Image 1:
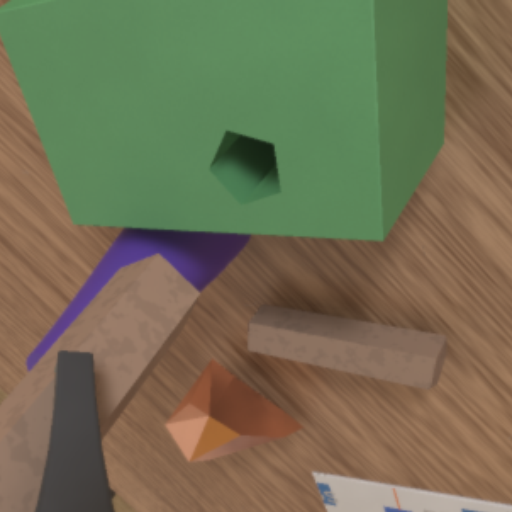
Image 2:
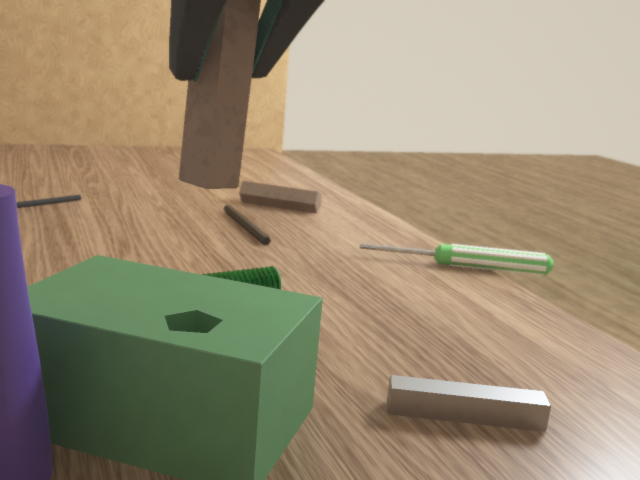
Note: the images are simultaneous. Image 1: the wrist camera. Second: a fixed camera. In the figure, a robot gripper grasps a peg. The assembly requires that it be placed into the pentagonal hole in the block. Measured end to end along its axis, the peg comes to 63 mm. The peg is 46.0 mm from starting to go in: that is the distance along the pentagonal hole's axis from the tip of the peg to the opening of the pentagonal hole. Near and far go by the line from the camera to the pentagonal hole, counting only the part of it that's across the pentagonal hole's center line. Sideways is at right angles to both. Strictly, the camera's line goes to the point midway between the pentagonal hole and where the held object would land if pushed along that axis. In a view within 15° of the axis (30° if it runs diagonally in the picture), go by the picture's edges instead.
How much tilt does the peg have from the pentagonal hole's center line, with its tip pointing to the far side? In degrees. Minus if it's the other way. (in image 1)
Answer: +3
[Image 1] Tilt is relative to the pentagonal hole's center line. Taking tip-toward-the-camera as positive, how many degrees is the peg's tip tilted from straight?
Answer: -3 degrees
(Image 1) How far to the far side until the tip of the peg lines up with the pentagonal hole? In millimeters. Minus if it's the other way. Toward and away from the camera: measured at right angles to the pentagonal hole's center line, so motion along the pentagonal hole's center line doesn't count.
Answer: +3
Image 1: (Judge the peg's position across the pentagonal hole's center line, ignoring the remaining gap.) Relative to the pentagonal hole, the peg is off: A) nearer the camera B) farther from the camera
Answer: A
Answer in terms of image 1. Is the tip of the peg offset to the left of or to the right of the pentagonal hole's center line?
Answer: Right
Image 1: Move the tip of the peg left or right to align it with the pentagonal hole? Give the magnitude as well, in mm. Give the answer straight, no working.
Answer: Left, 3 mm
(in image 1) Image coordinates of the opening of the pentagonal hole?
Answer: [245, 169]
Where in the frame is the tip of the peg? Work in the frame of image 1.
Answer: [160, 290]
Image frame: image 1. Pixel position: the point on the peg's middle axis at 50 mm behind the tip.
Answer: [13, 474]
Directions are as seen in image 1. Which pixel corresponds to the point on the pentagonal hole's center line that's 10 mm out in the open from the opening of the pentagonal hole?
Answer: [225, 191]
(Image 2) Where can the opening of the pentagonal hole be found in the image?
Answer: [192, 321]
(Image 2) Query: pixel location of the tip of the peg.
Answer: [209, 182]
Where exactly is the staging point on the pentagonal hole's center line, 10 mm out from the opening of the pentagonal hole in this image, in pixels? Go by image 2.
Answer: [193, 292]
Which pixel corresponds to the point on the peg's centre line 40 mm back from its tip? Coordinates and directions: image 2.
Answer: [224, 45]
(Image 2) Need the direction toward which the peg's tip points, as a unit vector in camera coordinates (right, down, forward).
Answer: [-0.15, 0.95, 0.27]
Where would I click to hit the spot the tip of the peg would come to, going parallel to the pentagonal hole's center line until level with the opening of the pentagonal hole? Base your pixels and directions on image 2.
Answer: [203, 324]
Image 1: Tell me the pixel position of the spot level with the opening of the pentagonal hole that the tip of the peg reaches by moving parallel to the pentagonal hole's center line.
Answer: [262, 171]
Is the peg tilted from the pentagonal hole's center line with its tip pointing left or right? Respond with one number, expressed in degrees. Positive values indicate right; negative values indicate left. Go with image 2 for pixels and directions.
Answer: -4
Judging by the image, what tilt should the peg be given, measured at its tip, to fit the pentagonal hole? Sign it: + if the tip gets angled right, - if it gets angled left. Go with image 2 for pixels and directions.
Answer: 4°
